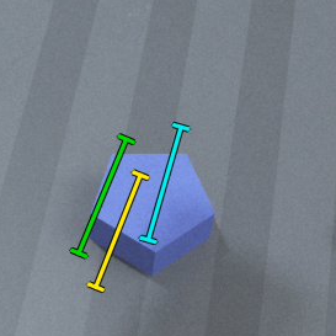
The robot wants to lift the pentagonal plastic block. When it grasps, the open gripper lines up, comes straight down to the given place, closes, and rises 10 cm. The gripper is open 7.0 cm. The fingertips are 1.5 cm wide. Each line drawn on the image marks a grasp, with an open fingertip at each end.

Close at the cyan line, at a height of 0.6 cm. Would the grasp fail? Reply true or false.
true
